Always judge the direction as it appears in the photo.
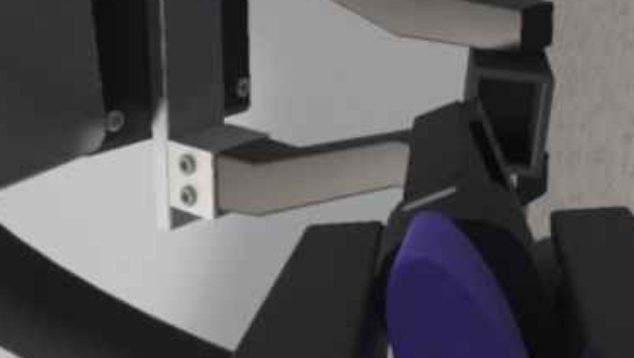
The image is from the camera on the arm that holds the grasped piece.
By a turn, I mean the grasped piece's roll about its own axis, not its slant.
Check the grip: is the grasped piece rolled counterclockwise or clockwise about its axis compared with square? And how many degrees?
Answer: 18° counterclockwise
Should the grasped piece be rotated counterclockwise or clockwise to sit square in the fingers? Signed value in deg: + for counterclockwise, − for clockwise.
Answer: -18
